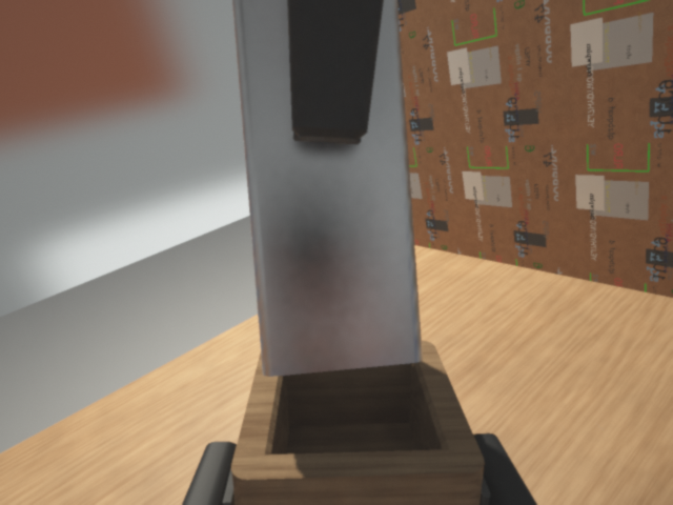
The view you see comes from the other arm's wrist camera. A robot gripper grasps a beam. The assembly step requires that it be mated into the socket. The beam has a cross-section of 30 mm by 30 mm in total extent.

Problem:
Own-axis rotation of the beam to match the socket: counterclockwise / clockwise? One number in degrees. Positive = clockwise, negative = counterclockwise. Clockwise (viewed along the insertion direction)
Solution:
4
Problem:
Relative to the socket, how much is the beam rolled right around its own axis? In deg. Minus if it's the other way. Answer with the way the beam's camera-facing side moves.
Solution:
4
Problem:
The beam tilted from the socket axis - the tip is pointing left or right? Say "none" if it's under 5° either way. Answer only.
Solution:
none
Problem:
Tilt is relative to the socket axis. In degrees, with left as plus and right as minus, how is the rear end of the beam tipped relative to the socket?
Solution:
+4°
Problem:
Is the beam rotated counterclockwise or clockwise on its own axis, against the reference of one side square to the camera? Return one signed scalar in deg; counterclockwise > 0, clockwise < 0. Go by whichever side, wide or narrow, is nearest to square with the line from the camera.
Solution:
3
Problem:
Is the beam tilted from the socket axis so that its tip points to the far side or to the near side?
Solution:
near side
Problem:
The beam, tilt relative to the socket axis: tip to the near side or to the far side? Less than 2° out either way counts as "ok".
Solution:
near side
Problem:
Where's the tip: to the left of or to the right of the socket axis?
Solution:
left
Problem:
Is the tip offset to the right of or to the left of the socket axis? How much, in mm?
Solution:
left, 2.8 mm
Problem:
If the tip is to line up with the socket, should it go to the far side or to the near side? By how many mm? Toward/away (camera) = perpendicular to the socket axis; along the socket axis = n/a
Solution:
near side, 5.6 mm
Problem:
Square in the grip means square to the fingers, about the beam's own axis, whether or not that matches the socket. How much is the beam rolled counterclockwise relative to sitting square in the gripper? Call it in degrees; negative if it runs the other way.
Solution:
-1
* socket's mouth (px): [352, 394]
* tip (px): [338, 350]
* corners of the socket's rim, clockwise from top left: [285, 357], [412, 353], [442, 445], [270, 450]
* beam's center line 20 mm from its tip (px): [331, 256]
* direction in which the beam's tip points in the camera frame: [0.08, 1.00, 0.03]
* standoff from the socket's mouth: 7.3 mm
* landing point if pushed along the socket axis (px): [338, 379]
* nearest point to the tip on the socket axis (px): [351, 364]
